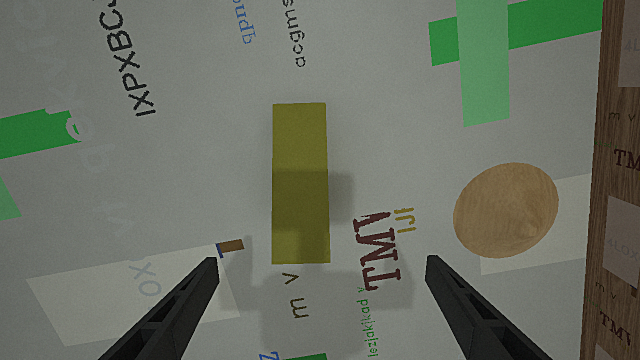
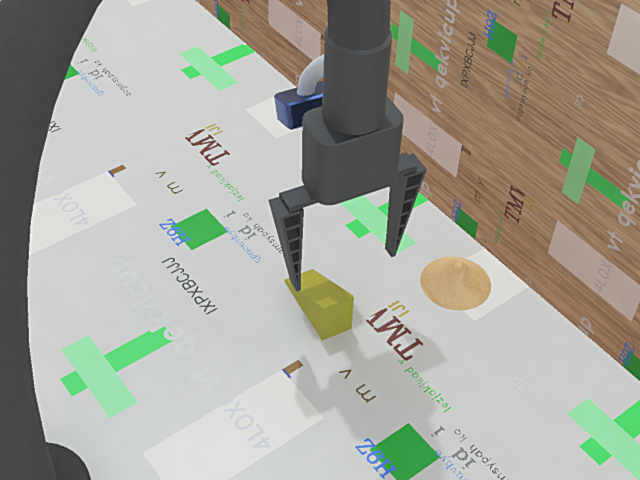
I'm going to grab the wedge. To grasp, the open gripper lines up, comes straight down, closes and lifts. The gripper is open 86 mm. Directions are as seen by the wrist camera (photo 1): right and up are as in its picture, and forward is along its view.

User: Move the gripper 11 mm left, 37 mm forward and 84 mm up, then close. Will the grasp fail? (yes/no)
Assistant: yes
